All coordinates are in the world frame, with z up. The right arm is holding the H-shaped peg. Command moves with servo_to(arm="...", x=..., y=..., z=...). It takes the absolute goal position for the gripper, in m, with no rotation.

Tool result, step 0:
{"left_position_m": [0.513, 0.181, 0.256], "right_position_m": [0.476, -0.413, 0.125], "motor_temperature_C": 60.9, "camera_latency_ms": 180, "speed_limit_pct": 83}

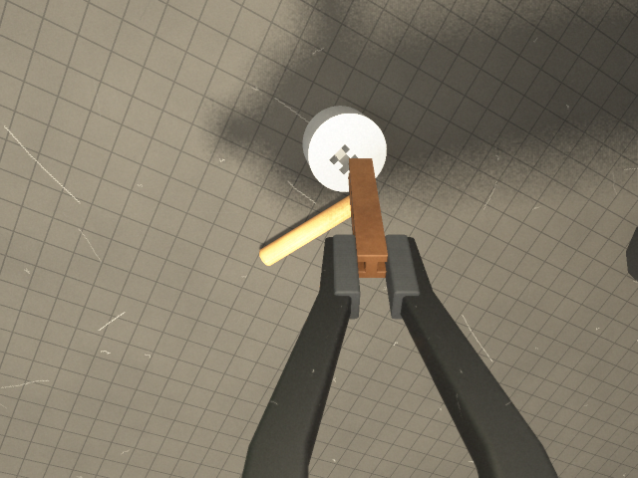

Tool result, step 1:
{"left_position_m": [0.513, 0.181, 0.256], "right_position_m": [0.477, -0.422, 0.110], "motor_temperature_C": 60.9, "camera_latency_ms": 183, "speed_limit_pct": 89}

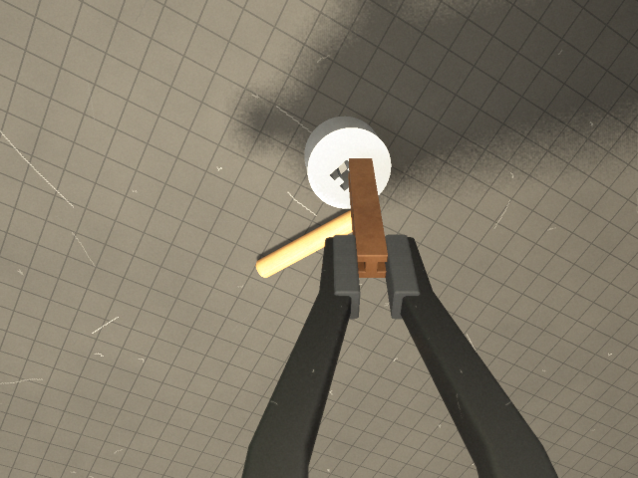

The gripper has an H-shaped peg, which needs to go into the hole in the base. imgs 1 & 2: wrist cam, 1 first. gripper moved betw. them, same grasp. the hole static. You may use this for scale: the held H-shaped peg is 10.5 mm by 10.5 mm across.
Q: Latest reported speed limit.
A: 89%

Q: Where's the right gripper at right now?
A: [0.477, -0.422, 0.110]

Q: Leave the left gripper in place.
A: servo_to(arm="left", x=0.513, y=0.181, z=0.256)
